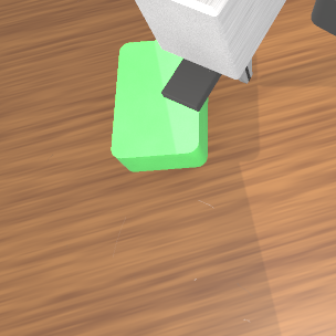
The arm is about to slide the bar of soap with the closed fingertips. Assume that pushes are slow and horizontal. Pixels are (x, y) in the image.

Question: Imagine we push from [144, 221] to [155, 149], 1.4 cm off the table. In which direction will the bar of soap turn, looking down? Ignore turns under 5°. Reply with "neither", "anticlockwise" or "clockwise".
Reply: neither
